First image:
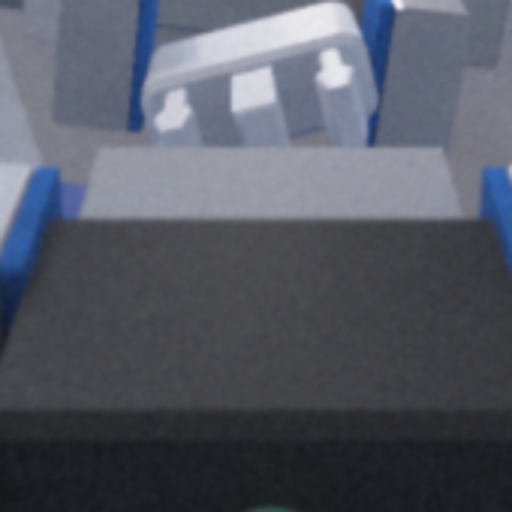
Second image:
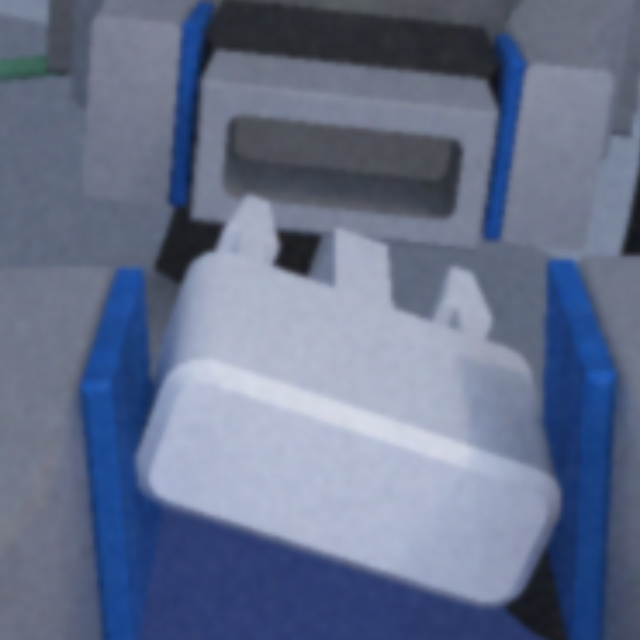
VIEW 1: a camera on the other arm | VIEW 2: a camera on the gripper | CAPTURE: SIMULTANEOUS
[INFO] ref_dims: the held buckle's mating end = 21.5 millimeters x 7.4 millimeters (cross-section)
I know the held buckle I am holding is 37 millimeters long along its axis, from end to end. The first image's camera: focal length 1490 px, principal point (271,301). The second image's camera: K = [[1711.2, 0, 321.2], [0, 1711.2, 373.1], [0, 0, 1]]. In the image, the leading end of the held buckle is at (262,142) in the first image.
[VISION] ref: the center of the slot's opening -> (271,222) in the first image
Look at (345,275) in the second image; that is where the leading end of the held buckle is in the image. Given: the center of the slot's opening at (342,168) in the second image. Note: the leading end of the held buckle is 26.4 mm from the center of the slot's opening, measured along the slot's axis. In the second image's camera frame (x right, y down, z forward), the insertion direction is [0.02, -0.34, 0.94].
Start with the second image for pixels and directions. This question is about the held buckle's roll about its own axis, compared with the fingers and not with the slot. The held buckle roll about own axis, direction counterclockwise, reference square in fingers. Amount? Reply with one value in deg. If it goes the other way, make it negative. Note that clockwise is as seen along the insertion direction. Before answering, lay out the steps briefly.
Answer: Across its tip, its midline runs from (230,235) to (457,314)
Square in the fingers, that would run from (223,277) to (466,272)
So it's rolled about 22° clockwise
=> -22
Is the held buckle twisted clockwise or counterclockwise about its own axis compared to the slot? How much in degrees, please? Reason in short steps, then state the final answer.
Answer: Across its tip, its midline runs from (230,235) to (457,314)
Matched to the slot, that would run from (223,262) to (465,287)
So it's rolled about 14° clockwise
=> clockwise, 14°
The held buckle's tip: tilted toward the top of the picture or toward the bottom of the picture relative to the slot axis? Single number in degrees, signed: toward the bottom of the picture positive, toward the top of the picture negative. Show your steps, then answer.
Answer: Tip at (345,275)
30 mm back along its center line: (348,445)
If it were straight, that would be at (340,409)
The difference has a component of 36.4 px toward the bottom of the picture
At about 14.66 px/mm, that's 36.4 / 14.66 = 2.5 mm
Its rear end leans asin(2.5 / 30) = 5° that way, so its tip points toward the top of the picture
=> -5
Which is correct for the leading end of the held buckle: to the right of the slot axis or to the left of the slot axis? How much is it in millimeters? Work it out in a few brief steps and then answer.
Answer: Tip at (345,275), slot at (342,168)
Gap along the axis ≈ 26.4 mm
Pushed straight in, it lands at (347,195)
Its miss has a component of 5.6 px right
Scale that way ≈ 10.65 px/mm
Offset = 5.6 / 10.65 = 0.5 mm
=> right, 0.5 mm
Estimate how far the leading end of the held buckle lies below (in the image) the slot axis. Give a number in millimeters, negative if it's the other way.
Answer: +2.6
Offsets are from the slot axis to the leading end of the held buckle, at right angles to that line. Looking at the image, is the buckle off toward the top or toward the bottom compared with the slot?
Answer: It's off toward the bottom of the image.
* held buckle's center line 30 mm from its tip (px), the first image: (257,75)
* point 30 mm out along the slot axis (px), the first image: (271,106)
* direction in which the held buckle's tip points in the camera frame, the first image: [0.03, 0.36, -0.93]
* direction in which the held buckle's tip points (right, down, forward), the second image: [0.01, -0.42, 0.91]
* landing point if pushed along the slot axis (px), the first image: (261,250)
